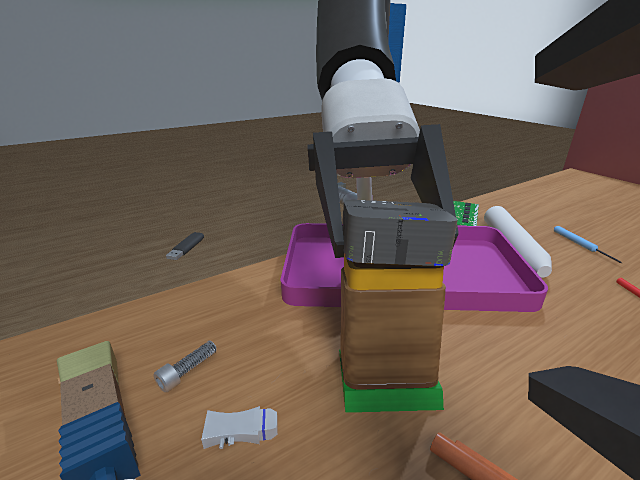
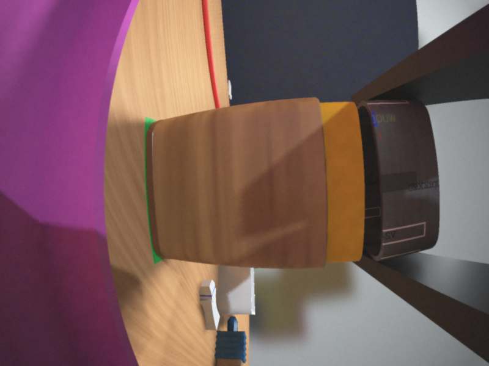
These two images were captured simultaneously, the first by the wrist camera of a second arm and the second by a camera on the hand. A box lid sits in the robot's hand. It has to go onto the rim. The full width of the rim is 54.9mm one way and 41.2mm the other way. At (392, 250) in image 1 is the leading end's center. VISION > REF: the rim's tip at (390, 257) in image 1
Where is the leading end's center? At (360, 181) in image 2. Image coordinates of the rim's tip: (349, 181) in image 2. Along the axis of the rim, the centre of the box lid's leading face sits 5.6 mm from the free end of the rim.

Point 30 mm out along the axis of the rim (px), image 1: (392, 209)
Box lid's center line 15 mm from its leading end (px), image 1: (394, 226)
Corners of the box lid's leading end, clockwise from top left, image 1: (340, 237), (429, 241), (454, 267), (346, 262)
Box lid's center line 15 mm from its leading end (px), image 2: (390, 177)
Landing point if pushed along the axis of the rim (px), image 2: (347, 181)
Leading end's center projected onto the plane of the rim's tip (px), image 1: (391, 259)

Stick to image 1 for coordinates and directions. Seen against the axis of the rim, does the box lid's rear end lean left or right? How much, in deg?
4° right

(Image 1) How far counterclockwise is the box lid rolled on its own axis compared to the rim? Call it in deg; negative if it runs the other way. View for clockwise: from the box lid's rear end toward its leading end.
0

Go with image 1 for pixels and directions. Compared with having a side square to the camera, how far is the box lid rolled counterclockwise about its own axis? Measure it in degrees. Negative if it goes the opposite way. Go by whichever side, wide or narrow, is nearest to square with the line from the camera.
14

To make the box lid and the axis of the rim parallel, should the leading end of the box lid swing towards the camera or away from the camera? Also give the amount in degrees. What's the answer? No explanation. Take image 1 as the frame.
2° towards

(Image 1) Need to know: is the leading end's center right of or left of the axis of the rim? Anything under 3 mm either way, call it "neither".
neither

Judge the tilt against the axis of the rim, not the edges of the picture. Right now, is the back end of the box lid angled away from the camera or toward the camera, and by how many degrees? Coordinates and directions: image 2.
Away from the camera, 3 degrees
